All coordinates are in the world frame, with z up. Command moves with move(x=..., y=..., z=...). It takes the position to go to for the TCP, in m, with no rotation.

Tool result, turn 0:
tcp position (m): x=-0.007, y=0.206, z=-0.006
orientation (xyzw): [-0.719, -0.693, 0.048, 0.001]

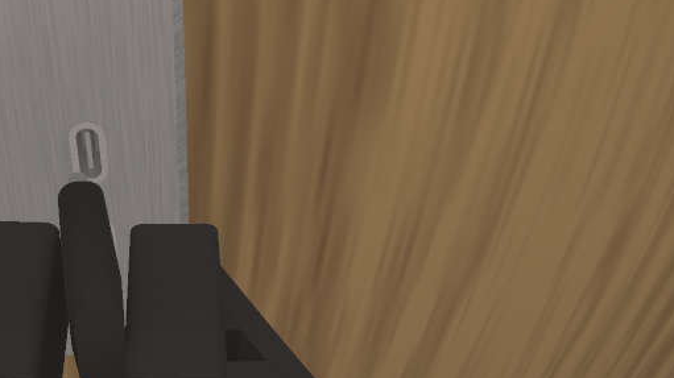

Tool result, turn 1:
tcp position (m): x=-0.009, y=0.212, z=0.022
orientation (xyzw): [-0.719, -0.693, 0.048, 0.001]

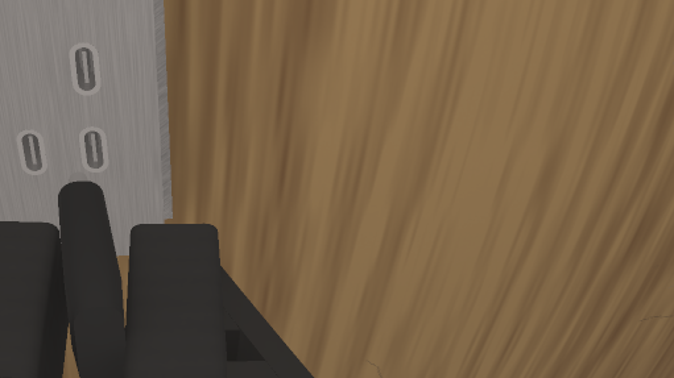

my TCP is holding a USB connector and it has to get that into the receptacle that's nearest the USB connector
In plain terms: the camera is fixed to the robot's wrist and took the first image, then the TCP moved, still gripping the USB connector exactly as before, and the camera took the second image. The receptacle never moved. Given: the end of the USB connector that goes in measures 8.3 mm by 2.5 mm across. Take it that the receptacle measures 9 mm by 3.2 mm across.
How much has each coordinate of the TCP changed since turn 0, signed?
x=-0.002, y=0.006, z=0.028
